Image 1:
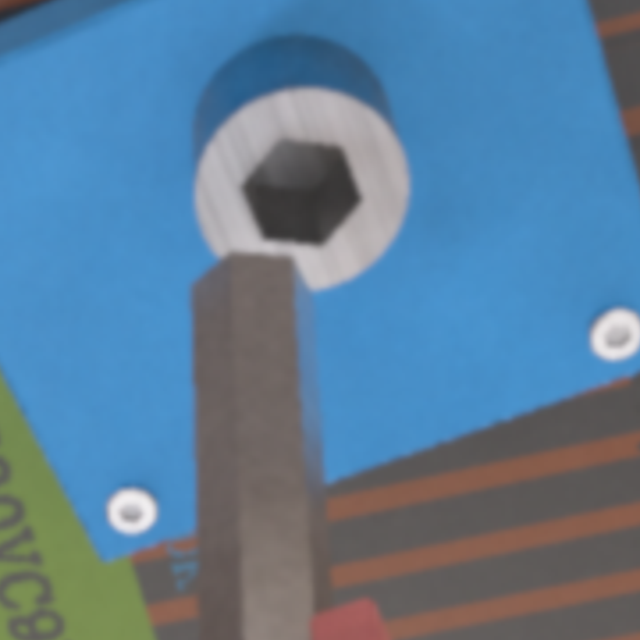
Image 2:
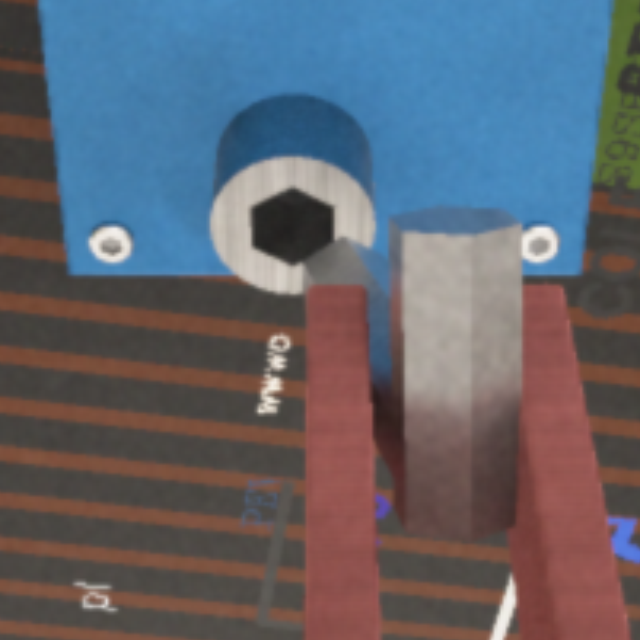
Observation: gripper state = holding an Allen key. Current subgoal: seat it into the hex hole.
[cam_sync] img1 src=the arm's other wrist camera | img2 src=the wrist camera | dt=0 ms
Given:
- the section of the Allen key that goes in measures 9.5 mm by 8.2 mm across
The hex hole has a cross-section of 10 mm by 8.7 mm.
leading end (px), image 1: (251, 283)
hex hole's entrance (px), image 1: (301, 193)
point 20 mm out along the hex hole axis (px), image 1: (320, 308)
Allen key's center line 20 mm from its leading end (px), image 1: (261, 501)
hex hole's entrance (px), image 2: (292, 227)
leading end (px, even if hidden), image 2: (343, 281)
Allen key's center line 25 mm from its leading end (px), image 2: (393, 357)
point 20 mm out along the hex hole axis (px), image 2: (290, 349)
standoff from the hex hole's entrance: 10.4 mm
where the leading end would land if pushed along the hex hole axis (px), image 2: (342, 220)
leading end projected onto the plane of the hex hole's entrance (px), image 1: (245, 226)
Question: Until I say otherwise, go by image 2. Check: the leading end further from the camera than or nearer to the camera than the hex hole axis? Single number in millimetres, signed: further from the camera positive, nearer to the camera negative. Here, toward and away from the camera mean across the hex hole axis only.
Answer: -0.8
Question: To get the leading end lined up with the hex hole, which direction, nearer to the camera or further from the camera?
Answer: further
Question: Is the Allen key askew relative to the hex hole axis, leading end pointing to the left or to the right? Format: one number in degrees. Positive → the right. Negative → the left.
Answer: -9
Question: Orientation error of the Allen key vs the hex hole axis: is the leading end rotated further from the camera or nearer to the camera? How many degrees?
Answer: further, 22°
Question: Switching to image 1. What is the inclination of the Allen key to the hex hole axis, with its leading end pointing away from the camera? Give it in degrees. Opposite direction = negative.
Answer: -23
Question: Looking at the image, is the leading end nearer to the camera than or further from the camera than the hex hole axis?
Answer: further
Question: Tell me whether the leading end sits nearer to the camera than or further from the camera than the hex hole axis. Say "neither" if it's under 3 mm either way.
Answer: neither
